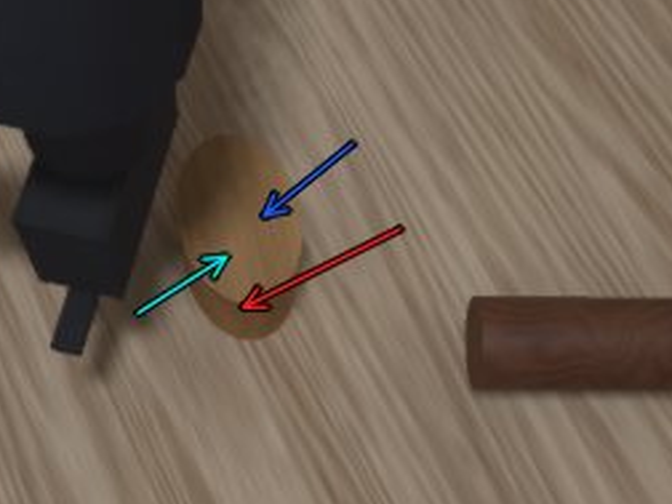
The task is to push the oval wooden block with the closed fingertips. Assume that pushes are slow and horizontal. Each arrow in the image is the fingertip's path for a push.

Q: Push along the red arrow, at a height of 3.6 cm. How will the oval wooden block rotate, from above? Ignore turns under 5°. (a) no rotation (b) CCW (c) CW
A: c
